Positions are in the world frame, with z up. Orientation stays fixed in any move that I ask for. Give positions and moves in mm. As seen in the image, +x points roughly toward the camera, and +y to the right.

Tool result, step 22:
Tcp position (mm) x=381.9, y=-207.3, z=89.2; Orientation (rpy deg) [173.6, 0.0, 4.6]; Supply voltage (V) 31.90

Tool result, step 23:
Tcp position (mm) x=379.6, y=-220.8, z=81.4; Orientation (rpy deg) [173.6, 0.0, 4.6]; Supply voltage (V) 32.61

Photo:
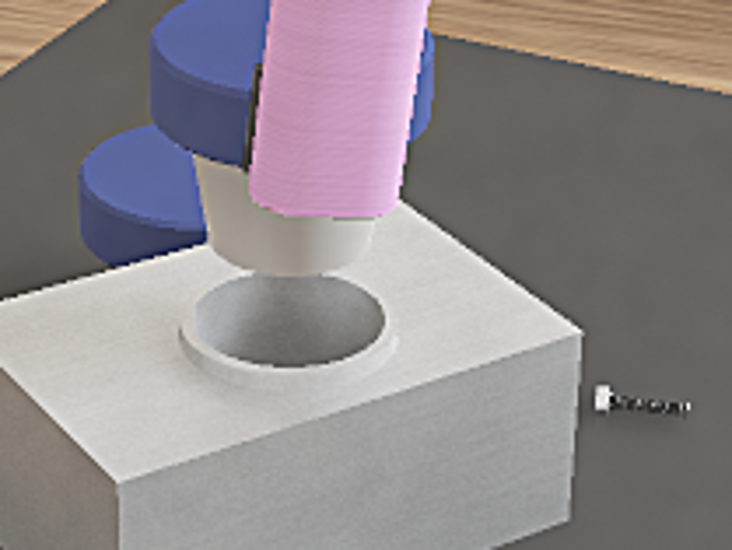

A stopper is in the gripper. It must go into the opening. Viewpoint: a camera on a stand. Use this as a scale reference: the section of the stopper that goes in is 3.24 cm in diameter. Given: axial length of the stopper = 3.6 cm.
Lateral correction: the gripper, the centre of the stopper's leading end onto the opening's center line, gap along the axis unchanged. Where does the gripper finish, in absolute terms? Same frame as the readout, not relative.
x=379.6, y=-220.8, z=81.4
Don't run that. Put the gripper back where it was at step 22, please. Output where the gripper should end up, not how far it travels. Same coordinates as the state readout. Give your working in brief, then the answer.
Now at x=379.6, y=-220.8, z=81.4
Move by x=2.3, y=13.5, z=7.8
x: 379.6 + 2.3 = 381.9
y: -220.8 + 13.5 = -207.3
z: 81.4 + 7.8 = 89.2
Final answer: x=381.9, y=-207.3, z=89.2
